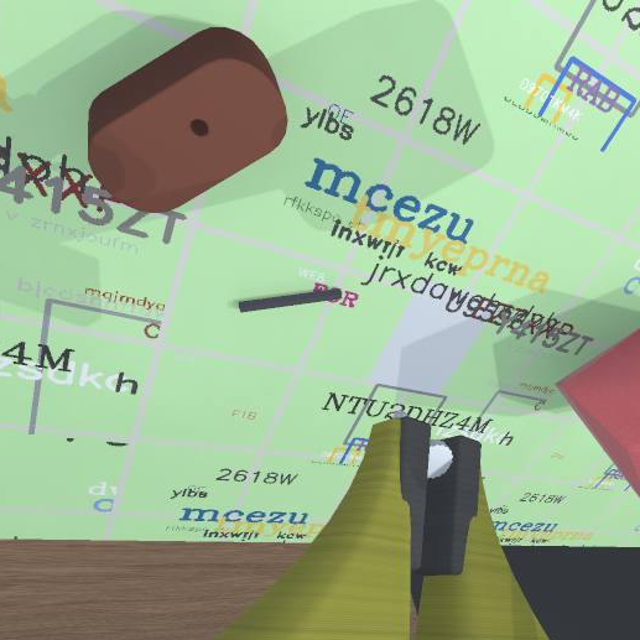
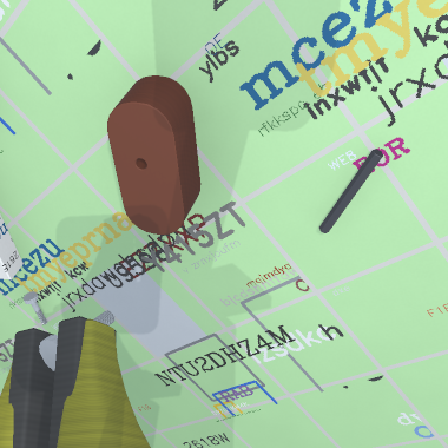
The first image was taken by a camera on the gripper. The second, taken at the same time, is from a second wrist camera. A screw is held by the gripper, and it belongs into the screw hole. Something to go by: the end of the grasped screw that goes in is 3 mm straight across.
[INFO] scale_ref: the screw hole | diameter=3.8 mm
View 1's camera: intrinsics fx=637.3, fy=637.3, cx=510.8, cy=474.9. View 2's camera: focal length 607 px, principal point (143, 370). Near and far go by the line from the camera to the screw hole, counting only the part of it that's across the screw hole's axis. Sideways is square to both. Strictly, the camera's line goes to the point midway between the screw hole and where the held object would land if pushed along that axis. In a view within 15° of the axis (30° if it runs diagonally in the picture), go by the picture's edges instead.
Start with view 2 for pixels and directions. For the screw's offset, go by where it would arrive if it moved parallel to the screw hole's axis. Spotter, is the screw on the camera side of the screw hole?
Yes

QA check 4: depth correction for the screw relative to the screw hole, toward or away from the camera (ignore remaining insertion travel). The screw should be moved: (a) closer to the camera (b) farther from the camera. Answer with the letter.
b

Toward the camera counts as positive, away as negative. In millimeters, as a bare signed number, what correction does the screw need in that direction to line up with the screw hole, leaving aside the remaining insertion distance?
-29

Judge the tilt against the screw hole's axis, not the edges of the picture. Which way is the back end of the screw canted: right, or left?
It's canted left.

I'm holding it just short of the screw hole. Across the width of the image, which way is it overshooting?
To the right.

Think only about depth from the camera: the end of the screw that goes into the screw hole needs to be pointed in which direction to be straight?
Toward the camera
